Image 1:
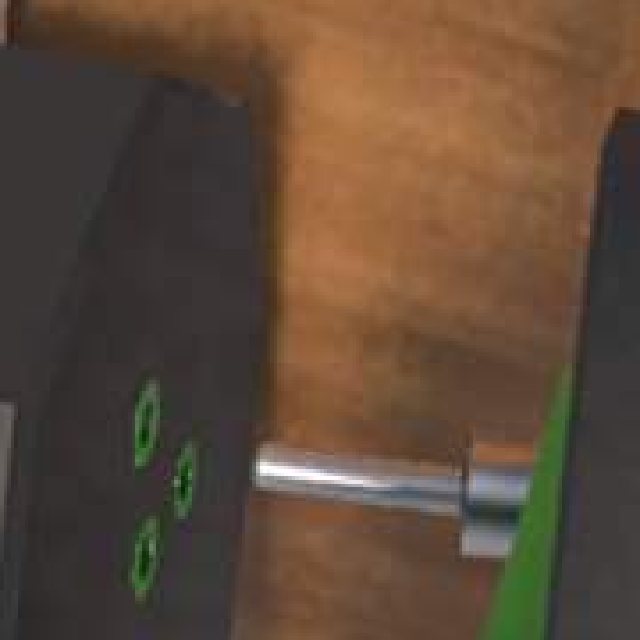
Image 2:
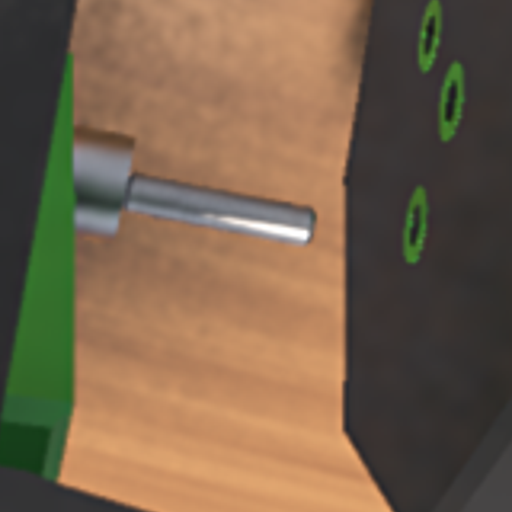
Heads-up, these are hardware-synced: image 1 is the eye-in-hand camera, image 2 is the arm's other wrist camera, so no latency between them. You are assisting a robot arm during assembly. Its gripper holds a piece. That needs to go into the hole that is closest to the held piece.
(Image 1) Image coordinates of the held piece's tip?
(254, 463)
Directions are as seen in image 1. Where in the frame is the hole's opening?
(146, 423)
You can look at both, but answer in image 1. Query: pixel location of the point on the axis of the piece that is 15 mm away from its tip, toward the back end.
(431, 488)
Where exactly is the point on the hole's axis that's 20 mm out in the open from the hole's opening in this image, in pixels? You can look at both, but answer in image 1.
(372, 465)
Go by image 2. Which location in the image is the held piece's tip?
(313, 227)
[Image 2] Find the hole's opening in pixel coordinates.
(415, 225)
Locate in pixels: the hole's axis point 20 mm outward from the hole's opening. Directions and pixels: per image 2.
(211, 198)
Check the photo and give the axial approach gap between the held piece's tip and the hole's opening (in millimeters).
10.4
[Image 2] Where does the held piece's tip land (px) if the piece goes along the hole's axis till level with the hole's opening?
(419, 240)
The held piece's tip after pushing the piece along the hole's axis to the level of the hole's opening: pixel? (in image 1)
(136, 440)
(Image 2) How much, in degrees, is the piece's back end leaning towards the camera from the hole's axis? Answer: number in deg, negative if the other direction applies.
-4.0
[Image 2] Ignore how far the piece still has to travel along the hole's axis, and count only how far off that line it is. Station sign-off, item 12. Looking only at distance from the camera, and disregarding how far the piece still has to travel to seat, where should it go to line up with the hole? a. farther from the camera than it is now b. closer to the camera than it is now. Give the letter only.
a
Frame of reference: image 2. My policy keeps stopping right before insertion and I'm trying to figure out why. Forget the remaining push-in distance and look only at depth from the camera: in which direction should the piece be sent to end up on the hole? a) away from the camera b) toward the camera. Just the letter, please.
a
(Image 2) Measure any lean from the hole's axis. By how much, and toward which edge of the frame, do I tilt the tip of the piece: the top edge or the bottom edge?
3.1° toward the top edge
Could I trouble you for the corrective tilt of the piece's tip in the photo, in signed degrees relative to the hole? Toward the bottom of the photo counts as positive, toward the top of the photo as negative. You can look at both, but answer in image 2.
-3.1°
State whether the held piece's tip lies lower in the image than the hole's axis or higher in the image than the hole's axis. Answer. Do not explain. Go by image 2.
Lower
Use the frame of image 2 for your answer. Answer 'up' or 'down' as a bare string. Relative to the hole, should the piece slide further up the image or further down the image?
up
